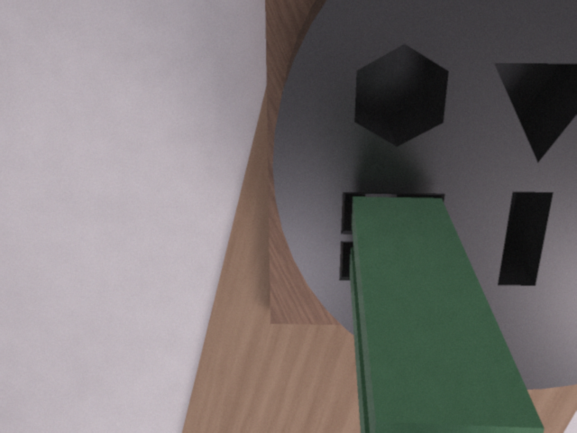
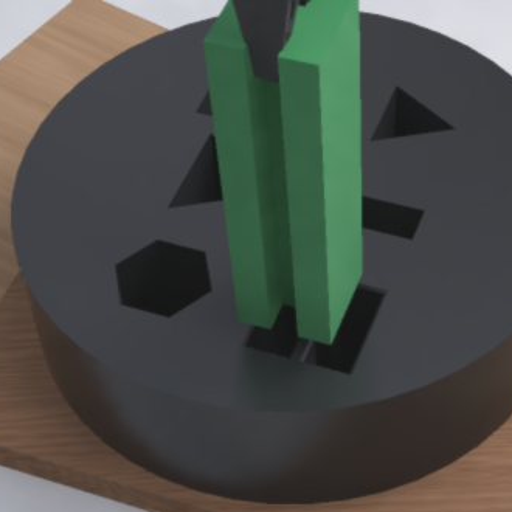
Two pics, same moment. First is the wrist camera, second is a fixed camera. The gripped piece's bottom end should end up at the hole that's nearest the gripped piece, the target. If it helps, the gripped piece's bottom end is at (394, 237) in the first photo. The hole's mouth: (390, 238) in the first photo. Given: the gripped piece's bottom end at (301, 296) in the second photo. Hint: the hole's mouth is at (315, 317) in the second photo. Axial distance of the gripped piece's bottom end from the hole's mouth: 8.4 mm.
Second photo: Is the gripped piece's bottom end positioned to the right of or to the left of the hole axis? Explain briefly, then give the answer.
Tip at (301, 296), hole at (315, 317)
Gap along the axis ≈ 8.4 mm
Pushed straight in, it lands at (301, 313)
Its miss has a component of 13.3 px to the left
Scale that way ≈ 3.07 px/mm
Offset = 13.3 / 3.07 = 4.3 mm
=> left
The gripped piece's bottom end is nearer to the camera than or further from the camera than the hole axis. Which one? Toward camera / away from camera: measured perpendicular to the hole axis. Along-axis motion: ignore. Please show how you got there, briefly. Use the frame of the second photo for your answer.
The second photo: tip at (301, 296), hole at (315, 317)
The first photo: tip at (394, 237), hole at (390, 238)
Let g be the gap along the axis, d the offset away from the second photo's camera, and s the offset to the right in the second photo
s ≈ -4.3 mm
In the second photo it looks 6.8 mm out along the axis: 0.64 g + 0.77 d + 0.01 s = 6.8
In the first photo it looks 1.5 mm across the axis (right is positive): 1.0 d + 0.09 s = 1.5
Solving: g = 8.4 mm, d = 1.9 mm
=> further
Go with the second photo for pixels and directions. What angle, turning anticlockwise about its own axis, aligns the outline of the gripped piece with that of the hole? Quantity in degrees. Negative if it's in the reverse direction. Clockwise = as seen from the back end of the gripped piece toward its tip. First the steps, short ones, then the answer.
Across its tip, its midline runs from (256, 285) to (346, 308)
Matched to the hole, that would run from (256, 285) to (346, 308)
So it's rolled about 0°
=> 0
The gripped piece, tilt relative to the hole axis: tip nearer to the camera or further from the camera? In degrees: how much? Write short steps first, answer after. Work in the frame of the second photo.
If it were straight, the gripped piece would be seen about 41° from end-on
It's seen about 40° from end-on
Its back end leans 41 - 40 = 1° nearer to the camera, so its tip points further from the camera
=> further, 1 deg
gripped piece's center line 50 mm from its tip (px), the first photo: (411, 312)
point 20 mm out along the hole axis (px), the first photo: (396, 264)
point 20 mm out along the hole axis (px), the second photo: (314, 276)
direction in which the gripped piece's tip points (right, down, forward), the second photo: [0.06, 0.60, 0.80]
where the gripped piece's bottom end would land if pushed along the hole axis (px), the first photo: (391, 227)
